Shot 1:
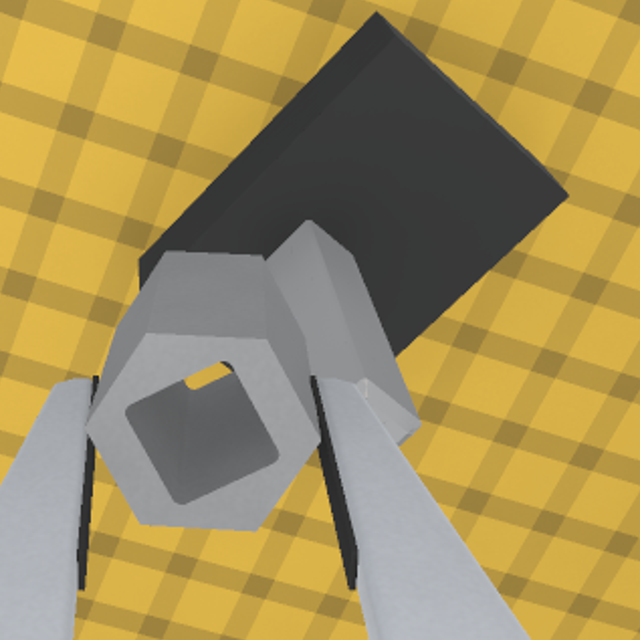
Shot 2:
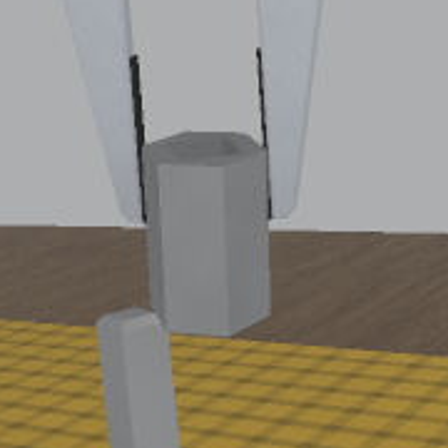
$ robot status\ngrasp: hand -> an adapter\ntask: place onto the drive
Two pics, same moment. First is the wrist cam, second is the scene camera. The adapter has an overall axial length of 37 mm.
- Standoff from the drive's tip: 5.1 mm
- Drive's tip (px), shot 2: (130, 313)
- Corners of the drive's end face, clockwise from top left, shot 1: (317, 439), (367, 392), (416, 432), (366, 477)
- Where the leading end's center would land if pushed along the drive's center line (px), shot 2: (212, 335)
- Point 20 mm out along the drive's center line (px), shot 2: (121, 230)
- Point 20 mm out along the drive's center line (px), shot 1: (394, 518)
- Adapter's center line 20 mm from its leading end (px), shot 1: (206, 381)

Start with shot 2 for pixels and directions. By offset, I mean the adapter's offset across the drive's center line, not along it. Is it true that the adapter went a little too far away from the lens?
No

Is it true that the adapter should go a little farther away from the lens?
Yes

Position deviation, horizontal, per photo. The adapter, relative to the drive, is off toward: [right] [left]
Right

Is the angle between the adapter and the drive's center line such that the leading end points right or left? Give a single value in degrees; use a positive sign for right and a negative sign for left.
-2

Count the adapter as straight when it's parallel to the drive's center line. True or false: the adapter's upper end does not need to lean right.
true
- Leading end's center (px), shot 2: (209, 311)

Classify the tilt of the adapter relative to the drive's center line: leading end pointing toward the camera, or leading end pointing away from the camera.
Away

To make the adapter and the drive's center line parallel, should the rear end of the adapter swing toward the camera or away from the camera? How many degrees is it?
12 degrees away

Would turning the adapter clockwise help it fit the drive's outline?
No.
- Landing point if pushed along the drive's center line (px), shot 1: (207, 314)
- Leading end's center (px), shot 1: (210, 331)
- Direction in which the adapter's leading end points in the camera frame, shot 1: [0.07, -0.23, 0.97]
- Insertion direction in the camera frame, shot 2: [0.10, 0.99, 0.11]
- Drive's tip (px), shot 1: (366, 435)

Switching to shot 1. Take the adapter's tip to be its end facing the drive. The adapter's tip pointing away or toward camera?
away

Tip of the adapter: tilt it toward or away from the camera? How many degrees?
Toward, 12°

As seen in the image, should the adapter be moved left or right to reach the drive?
Right

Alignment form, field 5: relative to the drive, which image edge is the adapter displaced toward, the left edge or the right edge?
Left edge

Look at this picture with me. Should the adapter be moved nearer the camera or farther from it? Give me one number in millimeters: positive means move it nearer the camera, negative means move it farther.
-25.9 mm

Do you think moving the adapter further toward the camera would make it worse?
Yes
